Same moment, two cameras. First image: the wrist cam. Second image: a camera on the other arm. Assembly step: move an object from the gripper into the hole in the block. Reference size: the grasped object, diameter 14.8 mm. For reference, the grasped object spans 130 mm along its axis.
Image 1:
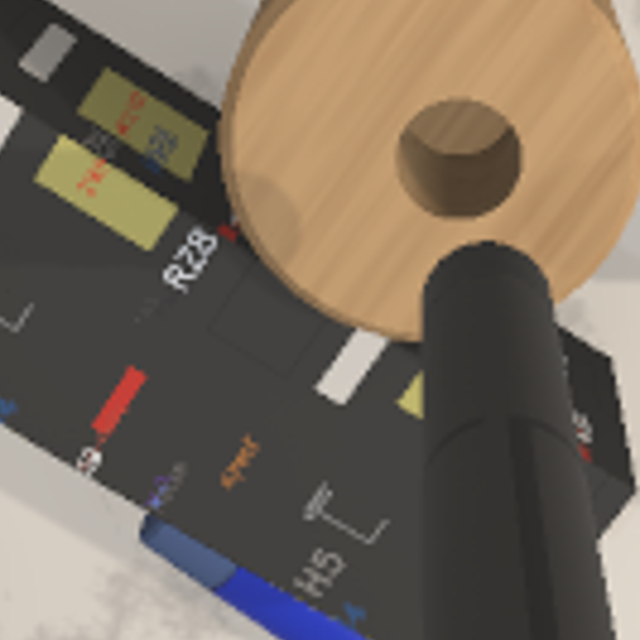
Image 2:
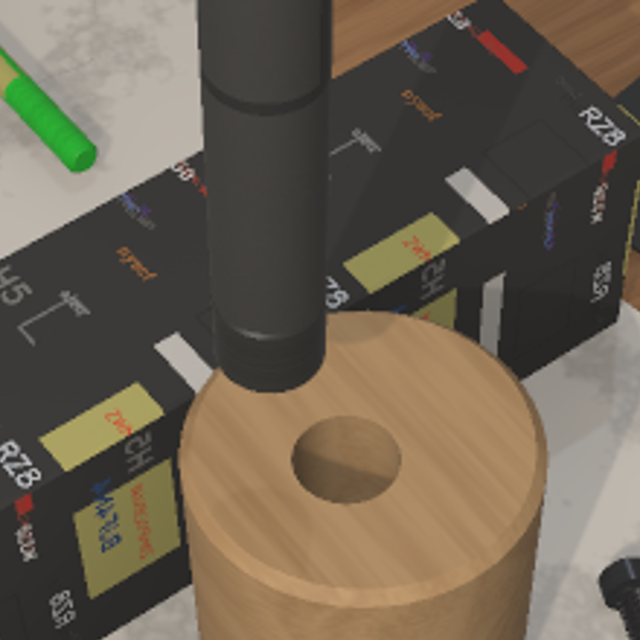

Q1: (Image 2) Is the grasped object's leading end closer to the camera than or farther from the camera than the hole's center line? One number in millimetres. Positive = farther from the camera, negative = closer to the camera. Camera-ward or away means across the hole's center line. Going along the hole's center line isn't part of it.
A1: 0.5

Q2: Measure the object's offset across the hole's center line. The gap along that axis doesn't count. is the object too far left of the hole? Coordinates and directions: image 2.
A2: yes

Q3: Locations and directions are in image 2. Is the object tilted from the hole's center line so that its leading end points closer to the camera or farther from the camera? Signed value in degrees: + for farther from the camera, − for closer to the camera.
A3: 1

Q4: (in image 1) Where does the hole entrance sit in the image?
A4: [458, 160]

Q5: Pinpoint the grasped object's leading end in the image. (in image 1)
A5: [486, 300]

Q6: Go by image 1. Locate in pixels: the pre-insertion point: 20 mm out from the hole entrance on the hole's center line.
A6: [459, 212]

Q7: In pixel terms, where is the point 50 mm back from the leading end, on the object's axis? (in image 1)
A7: [503, 488]

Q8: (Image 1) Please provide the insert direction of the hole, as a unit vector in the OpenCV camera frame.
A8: [-0.05, -0.35, 0.93]

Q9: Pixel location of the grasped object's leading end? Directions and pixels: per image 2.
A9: [270, 353]

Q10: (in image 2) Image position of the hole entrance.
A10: [346, 459]

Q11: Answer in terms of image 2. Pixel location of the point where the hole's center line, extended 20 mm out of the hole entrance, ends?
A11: [346, 368]

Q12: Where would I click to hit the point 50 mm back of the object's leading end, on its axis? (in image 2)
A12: [266, 69]

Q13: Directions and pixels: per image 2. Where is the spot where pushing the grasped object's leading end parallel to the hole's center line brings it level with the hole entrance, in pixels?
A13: [275, 458]

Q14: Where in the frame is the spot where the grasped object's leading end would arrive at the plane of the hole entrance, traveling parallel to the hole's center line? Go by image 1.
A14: [483, 233]

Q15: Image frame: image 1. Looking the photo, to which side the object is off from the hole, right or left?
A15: Right

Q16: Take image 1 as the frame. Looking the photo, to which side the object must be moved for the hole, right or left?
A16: Left
